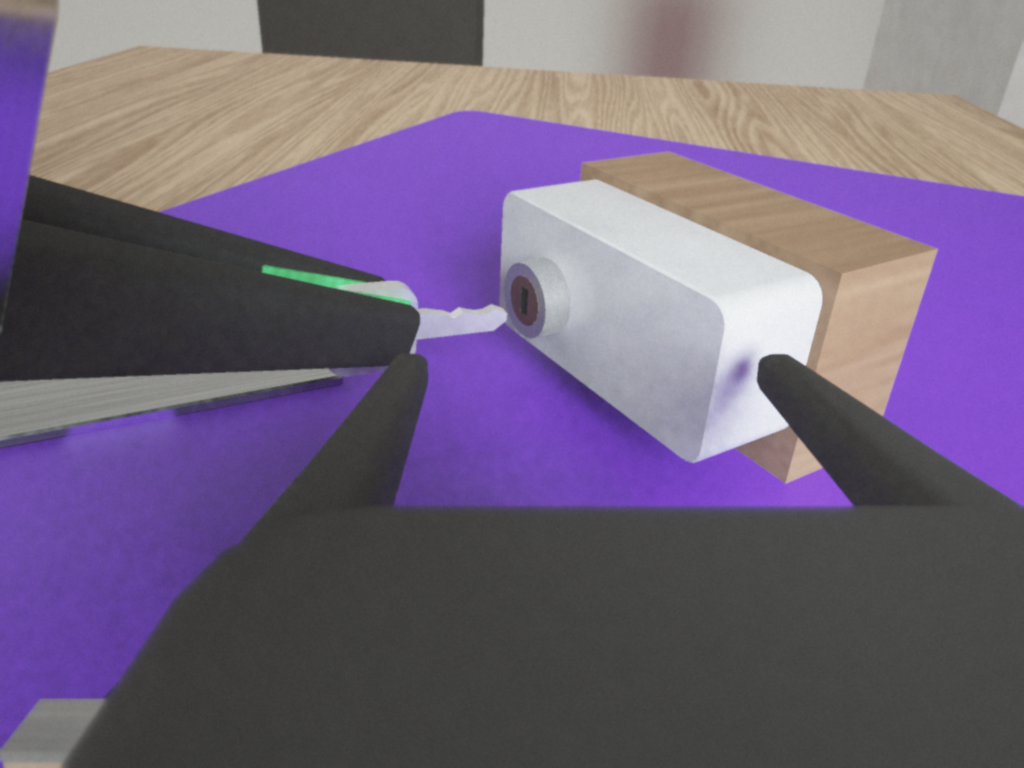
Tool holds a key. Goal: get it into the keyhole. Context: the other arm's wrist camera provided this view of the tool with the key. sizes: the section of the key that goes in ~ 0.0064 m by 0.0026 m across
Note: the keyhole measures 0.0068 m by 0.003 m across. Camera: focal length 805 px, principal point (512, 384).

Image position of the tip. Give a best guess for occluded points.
(504, 314)
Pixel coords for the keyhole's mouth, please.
(524, 300)
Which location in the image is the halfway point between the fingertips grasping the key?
(395, 320)
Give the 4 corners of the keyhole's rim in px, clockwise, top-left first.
(521, 285), (528, 290), (526, 315), (520, 311)
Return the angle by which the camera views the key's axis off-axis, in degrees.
67°
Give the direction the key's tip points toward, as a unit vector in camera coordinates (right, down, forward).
[0.91, -0.13, 0.39]
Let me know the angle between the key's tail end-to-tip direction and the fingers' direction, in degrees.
20°
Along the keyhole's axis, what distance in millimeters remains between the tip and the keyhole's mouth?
9 mm
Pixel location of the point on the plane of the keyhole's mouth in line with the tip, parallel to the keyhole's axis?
(535, 307)
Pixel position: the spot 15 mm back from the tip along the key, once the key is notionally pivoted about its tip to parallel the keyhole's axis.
(447, 327)
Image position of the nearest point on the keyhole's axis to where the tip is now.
(493, 307)
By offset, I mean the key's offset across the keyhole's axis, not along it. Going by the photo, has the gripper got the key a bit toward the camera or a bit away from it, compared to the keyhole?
A bit toward the camera, 4 mm.
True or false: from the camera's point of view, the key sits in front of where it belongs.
True
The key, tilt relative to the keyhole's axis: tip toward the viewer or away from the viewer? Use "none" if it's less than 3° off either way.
Toward
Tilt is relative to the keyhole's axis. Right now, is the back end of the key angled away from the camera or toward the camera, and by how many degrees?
Away from the camera, 6 degrees
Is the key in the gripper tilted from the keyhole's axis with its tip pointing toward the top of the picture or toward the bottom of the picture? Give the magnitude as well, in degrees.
Down, 6°
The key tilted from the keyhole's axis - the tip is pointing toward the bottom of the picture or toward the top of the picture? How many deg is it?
Down, 6°
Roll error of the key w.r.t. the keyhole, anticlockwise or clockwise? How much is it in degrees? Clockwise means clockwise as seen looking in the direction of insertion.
Clockwise, 3°
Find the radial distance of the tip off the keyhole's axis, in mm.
5 mm
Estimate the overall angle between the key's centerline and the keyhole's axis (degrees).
8°
